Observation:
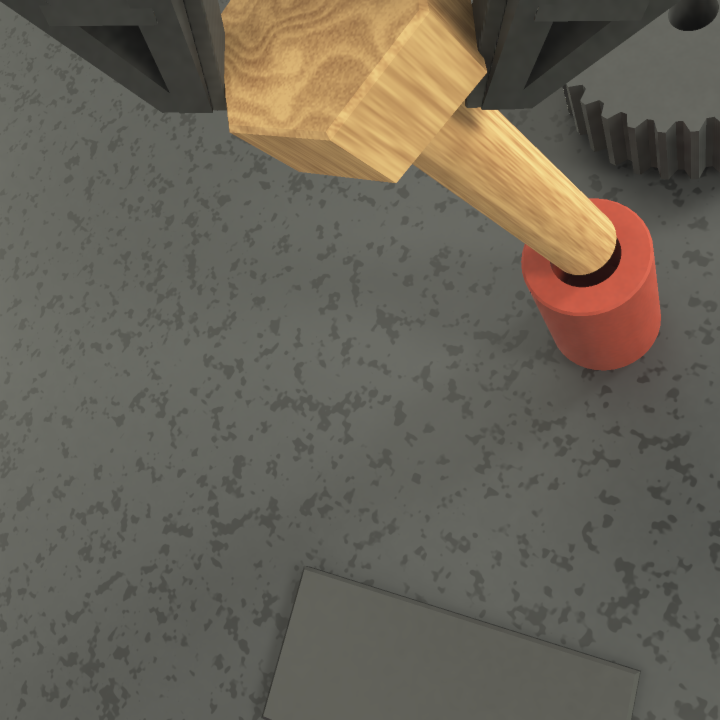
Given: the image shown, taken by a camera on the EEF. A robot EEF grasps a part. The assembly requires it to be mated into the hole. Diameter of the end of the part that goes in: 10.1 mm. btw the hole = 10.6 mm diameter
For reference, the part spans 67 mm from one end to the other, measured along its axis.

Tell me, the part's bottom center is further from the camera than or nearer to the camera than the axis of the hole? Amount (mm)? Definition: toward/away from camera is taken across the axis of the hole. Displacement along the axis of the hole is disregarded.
Further, 1 mm
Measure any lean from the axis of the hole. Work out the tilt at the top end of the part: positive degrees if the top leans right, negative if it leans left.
-13.8°
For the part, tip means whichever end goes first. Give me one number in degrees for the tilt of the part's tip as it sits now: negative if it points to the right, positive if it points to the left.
-13.8°
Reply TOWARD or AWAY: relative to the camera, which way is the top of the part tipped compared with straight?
TOWARD
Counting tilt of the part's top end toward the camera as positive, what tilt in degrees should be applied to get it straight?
-3.6°
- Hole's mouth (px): [584, 255]
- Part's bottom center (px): [582, 242]
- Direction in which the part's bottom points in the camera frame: [0.57, 0.17, 0.80]
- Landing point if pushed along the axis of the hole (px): [584, 246]
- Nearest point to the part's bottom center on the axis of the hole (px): [583, 251]
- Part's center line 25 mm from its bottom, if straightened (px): [557, 156]
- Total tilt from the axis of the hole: 14.2°
